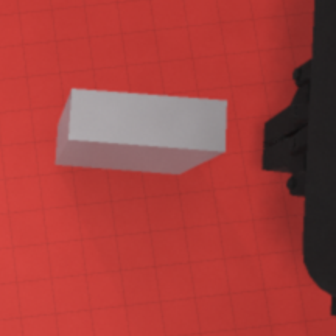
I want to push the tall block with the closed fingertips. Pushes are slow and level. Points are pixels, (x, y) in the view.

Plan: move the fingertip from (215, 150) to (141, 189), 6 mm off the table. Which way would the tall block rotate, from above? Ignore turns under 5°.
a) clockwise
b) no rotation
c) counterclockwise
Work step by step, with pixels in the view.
In the view, it goes mostly left.
The center of mass is at (131, 136). Projected to the push's height, it's at (120, 146).
The push's line passes below the center of mass.
Pushing left, below the center of mass, turns it clockwise.
Answer: a
